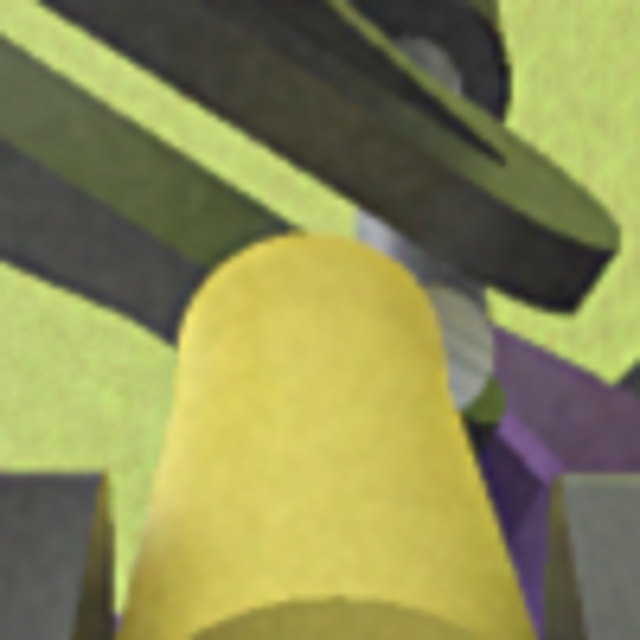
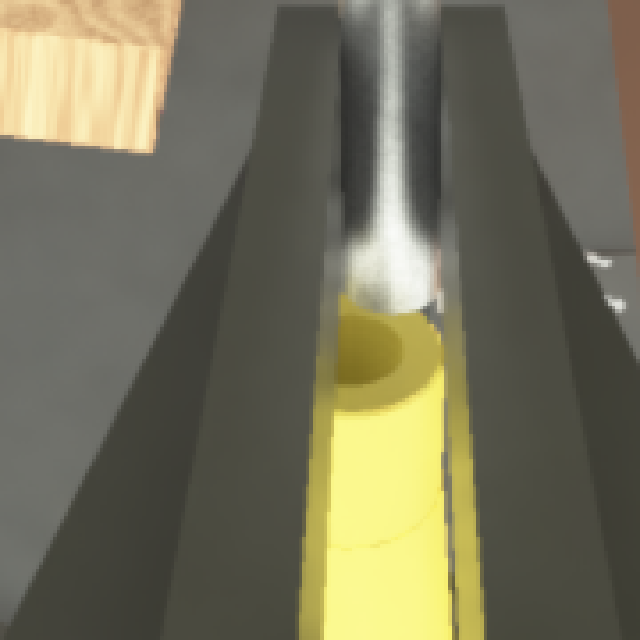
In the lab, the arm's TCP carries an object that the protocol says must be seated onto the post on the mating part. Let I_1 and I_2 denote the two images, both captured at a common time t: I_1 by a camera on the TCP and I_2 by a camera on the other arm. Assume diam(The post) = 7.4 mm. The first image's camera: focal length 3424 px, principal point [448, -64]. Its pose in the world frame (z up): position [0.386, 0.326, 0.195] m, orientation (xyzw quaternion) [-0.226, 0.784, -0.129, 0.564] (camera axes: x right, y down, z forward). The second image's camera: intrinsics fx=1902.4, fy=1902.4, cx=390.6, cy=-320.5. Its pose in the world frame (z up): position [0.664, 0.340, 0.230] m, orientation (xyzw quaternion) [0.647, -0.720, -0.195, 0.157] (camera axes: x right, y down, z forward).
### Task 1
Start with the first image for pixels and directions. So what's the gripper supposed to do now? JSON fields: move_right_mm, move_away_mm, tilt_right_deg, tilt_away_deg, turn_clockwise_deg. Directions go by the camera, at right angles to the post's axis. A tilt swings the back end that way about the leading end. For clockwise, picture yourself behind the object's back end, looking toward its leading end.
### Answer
{"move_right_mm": 6.1, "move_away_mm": 0.5, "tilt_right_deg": -1, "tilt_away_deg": -2, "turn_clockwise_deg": 0}
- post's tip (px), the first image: [425, 351]
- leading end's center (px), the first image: [310, 357]
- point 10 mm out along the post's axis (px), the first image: [430, 413]
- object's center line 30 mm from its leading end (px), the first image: [321, 596]
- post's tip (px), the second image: [391, 284]
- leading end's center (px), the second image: [350, 349]
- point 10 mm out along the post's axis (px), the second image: [391, 395]
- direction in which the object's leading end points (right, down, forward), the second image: [0.02, -0.94, -0.33]
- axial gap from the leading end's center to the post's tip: 1.9 mm
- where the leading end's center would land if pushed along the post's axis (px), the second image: [350, 327]
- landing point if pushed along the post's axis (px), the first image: [311, 345]

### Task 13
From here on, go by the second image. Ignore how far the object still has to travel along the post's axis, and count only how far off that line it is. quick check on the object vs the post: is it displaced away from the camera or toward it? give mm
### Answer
toward the camera, 5.3 mm
